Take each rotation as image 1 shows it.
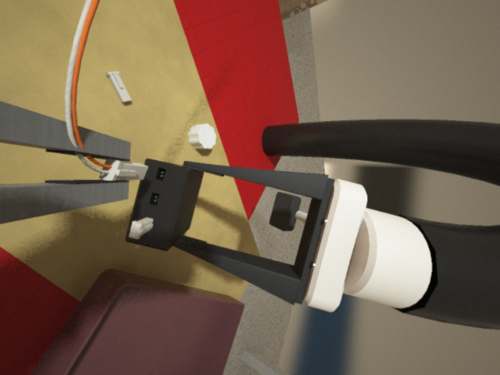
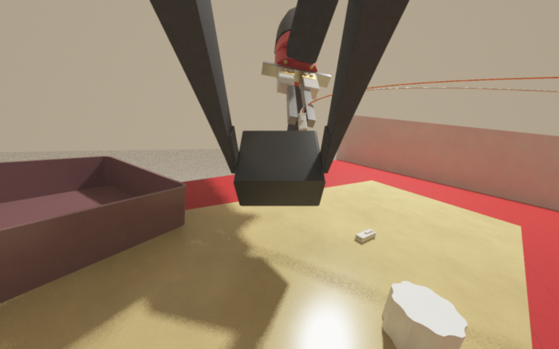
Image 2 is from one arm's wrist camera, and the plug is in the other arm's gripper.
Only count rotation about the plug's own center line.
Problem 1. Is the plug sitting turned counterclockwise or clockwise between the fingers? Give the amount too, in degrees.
19 degrees clockwise
